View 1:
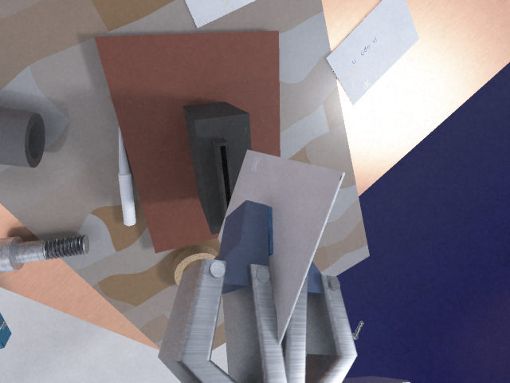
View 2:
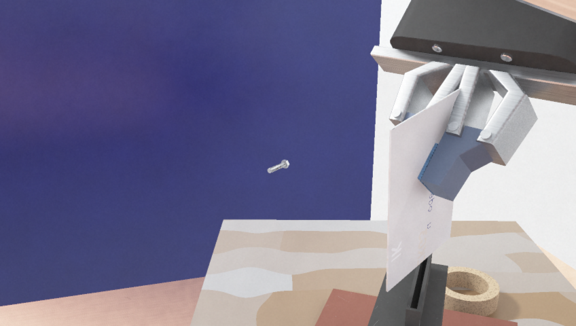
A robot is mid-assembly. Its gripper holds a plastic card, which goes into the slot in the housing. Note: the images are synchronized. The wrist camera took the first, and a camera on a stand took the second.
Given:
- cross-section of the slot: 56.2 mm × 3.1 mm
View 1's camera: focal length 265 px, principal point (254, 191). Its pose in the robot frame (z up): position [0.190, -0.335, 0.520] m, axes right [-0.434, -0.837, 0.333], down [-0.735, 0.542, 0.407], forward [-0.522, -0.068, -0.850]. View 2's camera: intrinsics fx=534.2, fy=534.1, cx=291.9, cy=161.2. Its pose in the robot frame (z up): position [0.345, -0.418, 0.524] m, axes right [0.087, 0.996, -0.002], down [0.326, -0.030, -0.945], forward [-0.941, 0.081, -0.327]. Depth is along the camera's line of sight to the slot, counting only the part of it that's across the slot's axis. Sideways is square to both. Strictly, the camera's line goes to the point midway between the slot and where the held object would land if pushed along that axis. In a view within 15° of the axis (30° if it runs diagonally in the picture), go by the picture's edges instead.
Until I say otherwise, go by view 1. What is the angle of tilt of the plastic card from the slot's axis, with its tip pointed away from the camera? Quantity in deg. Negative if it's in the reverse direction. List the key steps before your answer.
Tip at (232, 194)
50 mm back along its center line: (263, 223)
If it were straight, that would be at (264, 245)
The difference has a component of 17.8 px closer to the camera
At about 1.9 px/mm, that's 17.8 / 1.9 = 9.4 mm
Its back end leans asin(9.4 / 50) = 11° that way, so its tip points farther from the camera
Final answer: 11
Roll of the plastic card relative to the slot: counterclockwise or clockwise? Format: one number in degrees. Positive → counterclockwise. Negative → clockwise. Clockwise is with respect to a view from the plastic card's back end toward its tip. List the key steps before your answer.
Across its tip, its midline runs from (219, 236) to (247, 152)
Matched to the slot, that would run from (239, 235) to (226, 150)
So it's rolled about 27° clockwise
Final answer: -27
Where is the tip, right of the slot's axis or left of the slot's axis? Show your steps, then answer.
Tip at (232, 194), slot at (227, 191)
Gap along the axis ≈ 9.2 mm
Pushed straight in, it lands at (228, 188)
Its miss has a component of 2.2 px right
Scale that way ≈ 1.66 px/mm
Offset = 2.2 / 1.66 = 1.3 mm
Final answer: right
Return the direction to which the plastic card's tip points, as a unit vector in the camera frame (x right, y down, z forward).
[-0.32, -0.22, 0.92]
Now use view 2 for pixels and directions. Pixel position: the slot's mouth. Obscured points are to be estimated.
(420, 277)
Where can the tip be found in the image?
(419, 263)
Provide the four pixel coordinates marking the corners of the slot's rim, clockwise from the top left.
(423, 251), (428, 252), (416, 309), (410, 307)
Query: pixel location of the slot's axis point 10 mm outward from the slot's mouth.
(421, 260)
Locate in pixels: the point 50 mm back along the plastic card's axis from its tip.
(425, 178)
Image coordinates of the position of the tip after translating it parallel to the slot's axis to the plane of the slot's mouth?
(418, 279)
